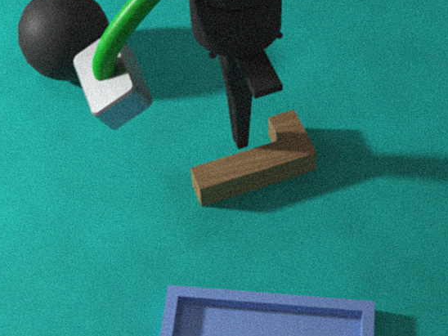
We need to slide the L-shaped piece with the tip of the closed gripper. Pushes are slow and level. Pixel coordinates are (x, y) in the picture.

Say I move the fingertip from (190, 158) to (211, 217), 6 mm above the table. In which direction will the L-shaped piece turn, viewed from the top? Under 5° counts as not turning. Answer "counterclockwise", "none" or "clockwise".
counterclockwise
